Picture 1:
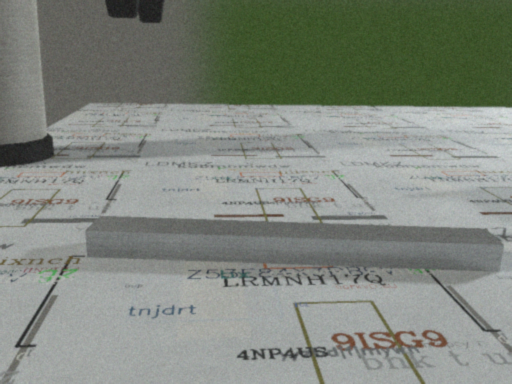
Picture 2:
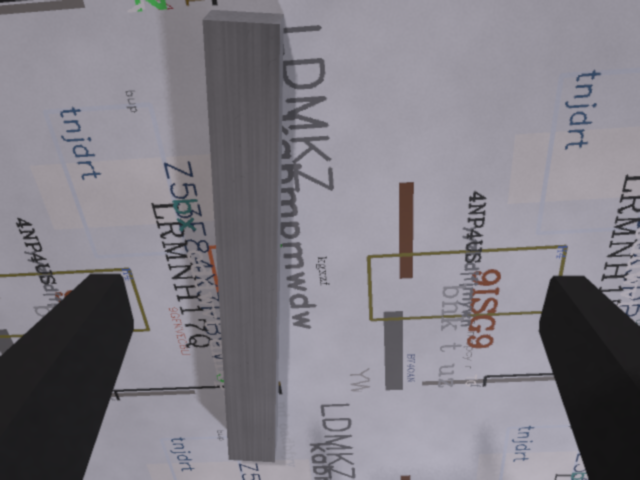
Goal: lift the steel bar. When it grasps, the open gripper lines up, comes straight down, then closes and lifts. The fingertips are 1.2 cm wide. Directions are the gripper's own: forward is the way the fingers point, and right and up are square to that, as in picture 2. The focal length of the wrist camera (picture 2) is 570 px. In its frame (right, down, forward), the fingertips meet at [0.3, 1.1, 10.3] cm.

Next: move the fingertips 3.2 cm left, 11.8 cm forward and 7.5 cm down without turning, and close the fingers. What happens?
It's held firmly, and lifts cleanly.
